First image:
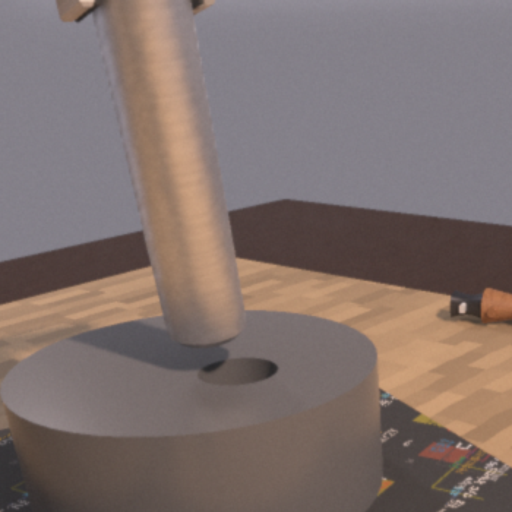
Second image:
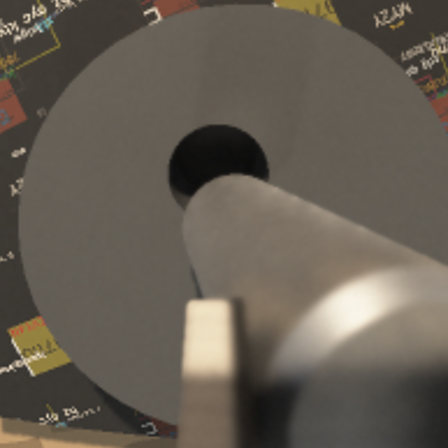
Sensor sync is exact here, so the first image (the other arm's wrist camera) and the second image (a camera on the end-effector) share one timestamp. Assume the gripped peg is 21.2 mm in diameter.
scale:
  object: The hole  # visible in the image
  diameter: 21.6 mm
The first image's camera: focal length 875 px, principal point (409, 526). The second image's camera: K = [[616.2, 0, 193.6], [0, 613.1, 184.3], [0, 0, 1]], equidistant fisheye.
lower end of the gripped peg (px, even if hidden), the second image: (234, 225)
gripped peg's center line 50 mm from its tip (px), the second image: (292, 289)
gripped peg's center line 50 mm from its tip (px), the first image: (168, 137)
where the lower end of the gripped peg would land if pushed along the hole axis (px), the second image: (232, 215)
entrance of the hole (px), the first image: (238, 371)
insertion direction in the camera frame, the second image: [0.02, -0.19, 0.98]
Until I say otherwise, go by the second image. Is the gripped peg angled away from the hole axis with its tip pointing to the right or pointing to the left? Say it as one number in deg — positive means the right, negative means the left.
-6
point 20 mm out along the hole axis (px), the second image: (220, 193)
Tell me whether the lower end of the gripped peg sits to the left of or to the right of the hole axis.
right
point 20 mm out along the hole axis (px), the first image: (228, 297)
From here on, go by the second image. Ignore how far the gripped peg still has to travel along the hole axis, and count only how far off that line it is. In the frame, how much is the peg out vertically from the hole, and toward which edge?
9 mm, toward the bottom edge
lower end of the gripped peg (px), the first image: (208, 333)
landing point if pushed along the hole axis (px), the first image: (213, 364)
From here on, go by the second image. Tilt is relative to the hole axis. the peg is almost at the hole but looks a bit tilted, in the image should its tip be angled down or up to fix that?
its tip should be angled up.
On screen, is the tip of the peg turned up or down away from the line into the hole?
down
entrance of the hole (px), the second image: (218, 174)
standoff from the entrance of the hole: 9 mm
